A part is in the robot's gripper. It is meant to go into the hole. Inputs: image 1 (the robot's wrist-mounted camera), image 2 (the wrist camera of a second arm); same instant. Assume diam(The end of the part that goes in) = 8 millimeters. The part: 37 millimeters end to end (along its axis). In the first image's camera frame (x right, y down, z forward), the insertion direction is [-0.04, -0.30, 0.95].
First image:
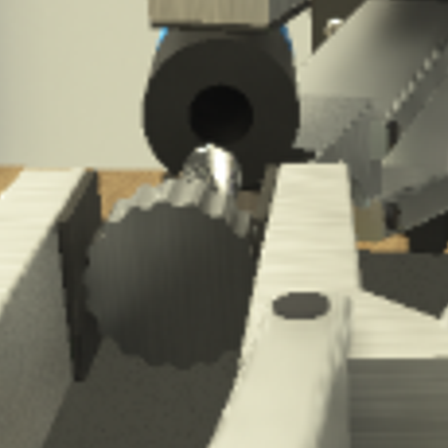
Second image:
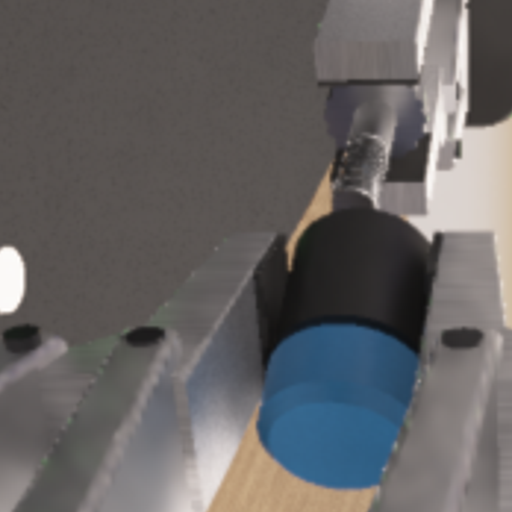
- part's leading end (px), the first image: (211, 174)
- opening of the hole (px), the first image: (220, 115)
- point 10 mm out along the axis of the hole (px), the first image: (219, 138)
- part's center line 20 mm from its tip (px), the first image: (192, 230)
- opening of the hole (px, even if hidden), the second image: (365, 264)
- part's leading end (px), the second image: (354, 208)
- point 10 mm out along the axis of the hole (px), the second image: (371, 221)
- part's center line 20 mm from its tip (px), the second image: (368, 145)
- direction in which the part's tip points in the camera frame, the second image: [-0.05, 0.56, -0.83]
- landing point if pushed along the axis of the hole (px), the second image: (343, 269)
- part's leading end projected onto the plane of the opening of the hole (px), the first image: (214, 139)

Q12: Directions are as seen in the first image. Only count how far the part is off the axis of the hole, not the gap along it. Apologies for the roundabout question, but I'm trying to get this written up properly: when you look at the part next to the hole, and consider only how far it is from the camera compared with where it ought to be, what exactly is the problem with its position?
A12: It's too far from the camera

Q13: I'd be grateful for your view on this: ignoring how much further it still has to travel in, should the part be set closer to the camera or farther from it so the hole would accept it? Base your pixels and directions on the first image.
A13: closer

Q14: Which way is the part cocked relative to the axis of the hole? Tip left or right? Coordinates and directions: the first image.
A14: right
